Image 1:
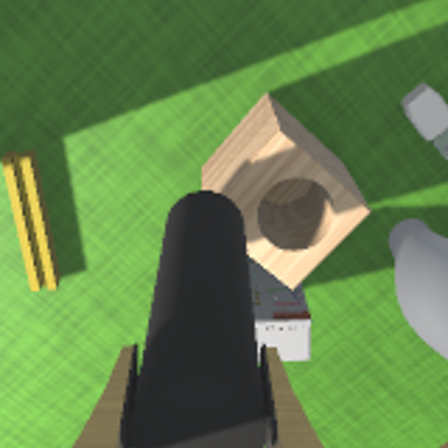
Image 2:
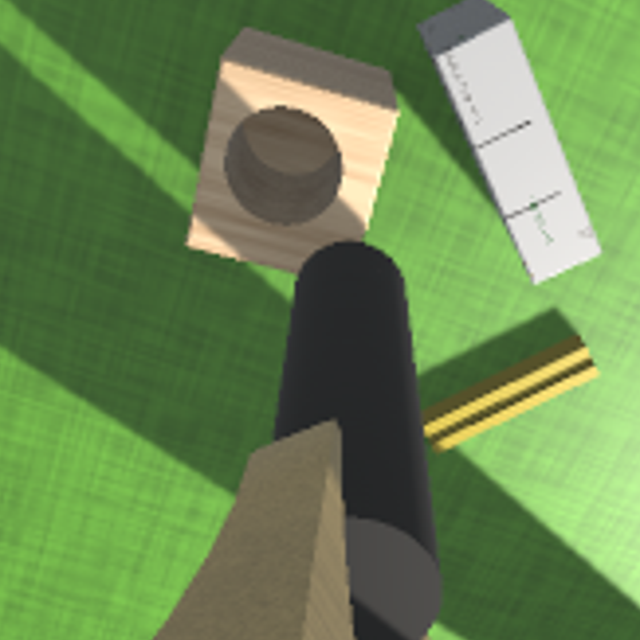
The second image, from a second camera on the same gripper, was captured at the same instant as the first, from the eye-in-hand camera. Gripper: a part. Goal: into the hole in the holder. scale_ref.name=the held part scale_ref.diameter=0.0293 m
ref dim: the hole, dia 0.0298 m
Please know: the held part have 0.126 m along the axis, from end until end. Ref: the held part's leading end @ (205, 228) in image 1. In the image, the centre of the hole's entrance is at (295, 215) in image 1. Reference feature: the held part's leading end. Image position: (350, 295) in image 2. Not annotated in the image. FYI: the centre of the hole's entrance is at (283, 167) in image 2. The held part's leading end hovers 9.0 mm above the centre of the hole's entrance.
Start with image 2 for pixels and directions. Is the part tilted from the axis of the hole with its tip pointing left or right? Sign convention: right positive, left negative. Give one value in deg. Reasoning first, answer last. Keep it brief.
Tip at (350, 295)
50 mm back along its center line: (349, 378)
If it were straight, that would be at (352, 374)
The difference has a component of 2.0 px left
At about 4.6 px/mm, that's 2.0 / 4.6 = 0.4 mm
Its tail end leans asin(0.4 / 50) = 0° that way
Answer: 0
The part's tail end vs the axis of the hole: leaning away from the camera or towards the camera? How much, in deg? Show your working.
If it were straight, the part would be seen about 20° from end-on
It's seen about 21° from end-on
Its tail end leans 21 - 20 = 1° away from the camera, so its tip points towards the camera
Answer: away, 1 deg
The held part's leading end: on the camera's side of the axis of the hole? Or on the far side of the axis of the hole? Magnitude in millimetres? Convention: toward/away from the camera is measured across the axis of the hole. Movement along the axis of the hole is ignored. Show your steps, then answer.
Image 2: tip at (350, 295), hole at (283, 167)
Image 1: tip at (205, 228), hole at (295, 215)
Let g be the gap along the axis, d the offset away from image 2's camera, and s the offset to the right in image 2
s ≈ 19.4 mm
In image 2 it looks 26.8 mm out along the axis: 0.23 g + 0.96 d - 0.15 s = 26.8
In image 1 it looks -6.0 mm out along the axis: 0.37 g - 0.72 d + 0.59 s = -6.0
Solving: g = 8.9 mm, d = 28.8 mm
Answer: far side, 28.8 mm
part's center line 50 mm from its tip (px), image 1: (203, 285)
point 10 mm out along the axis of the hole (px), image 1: (299, 224)
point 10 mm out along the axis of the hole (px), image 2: (281, 177)
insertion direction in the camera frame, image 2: [-0.06, -0.50, 0.86]
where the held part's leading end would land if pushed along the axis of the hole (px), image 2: (350, 283)
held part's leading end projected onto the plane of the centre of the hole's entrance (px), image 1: (205, 220)
